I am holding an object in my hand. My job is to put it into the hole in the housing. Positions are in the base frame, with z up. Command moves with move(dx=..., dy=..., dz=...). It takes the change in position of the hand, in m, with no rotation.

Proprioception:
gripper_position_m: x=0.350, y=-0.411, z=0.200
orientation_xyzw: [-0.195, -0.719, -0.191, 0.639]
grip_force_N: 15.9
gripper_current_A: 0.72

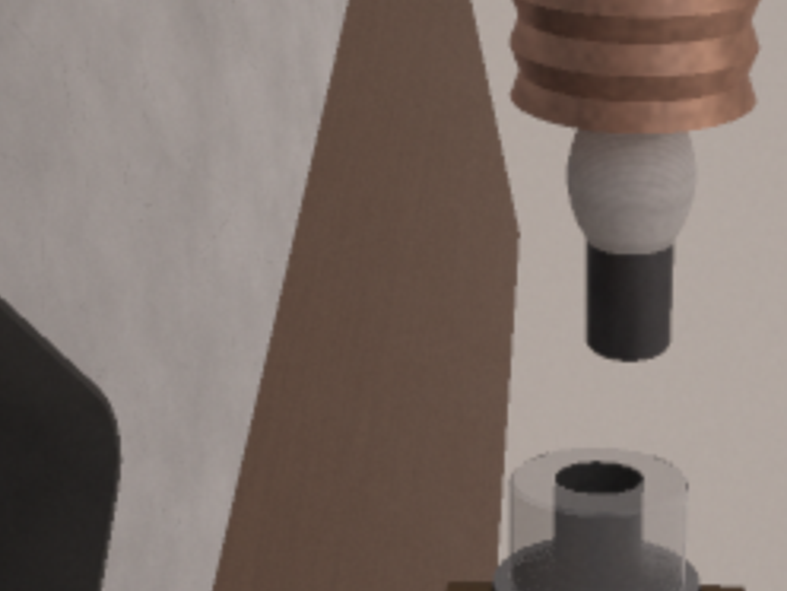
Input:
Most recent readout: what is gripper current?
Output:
0.72 A
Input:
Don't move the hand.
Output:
move(dx=0.000, dy=0.000, dz=0.000)
